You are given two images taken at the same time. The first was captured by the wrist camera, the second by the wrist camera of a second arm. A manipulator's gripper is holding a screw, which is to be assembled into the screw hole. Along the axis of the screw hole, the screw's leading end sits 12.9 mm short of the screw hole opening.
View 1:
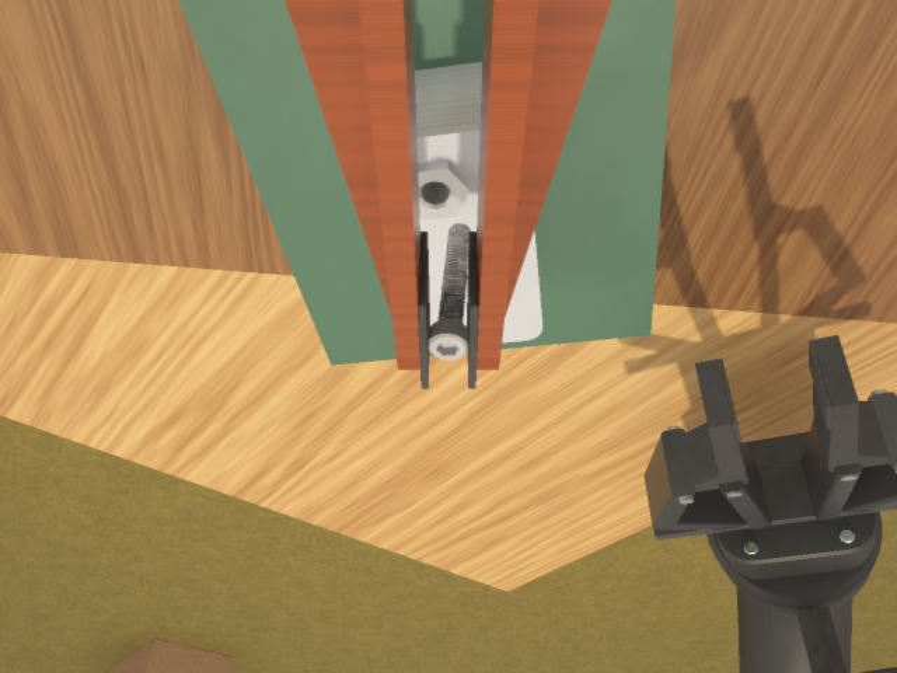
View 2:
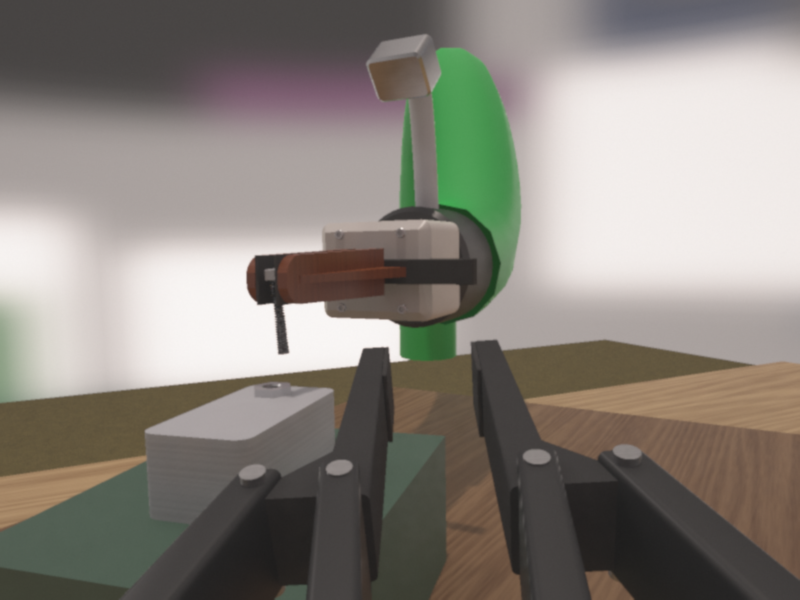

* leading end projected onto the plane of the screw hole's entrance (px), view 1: (459, 193)
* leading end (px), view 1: (459, 231)
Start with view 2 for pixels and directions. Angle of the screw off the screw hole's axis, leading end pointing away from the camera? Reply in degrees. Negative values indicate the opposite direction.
-2
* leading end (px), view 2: (283, 354)
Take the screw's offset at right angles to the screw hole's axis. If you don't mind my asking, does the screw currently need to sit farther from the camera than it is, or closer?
farther
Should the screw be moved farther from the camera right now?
Yes
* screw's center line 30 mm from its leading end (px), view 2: (275, 276)
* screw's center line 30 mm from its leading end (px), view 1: (448, 336)
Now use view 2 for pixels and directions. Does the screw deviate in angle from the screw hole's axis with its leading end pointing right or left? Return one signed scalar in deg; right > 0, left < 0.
4
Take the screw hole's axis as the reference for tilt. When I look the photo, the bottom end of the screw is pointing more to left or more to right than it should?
right
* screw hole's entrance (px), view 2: (272, 386)
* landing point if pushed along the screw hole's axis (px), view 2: (284, 386)
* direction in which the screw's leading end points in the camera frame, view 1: [0.08, -0.76, 0.64]
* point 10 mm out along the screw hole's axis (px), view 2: (271, 360)
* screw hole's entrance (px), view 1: (435, 195)
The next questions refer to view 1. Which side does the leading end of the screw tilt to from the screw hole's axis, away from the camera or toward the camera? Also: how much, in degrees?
toward, 1 degree
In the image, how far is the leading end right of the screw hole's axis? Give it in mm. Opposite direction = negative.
5.5
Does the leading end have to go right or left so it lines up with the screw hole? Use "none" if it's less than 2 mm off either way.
left
